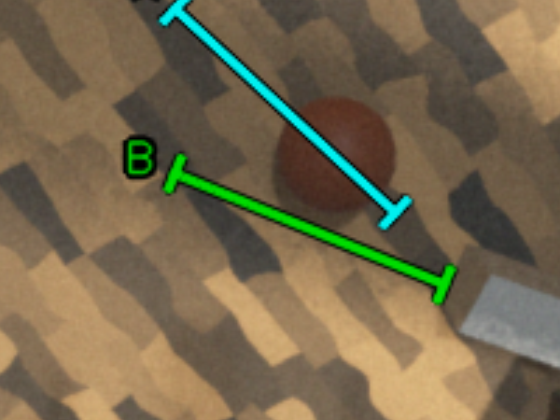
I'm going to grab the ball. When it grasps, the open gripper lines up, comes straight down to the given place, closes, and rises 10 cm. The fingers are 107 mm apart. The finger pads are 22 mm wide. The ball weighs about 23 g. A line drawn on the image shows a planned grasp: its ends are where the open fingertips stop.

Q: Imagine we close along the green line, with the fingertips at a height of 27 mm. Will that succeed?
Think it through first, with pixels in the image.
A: Open fingertips: (174, 173) and (444, 284)
Way in: clear.
The fingers overlap it by 6 mm from their tips.
They only catch its edge, so the first finger pushes it aside.
Answer: No.
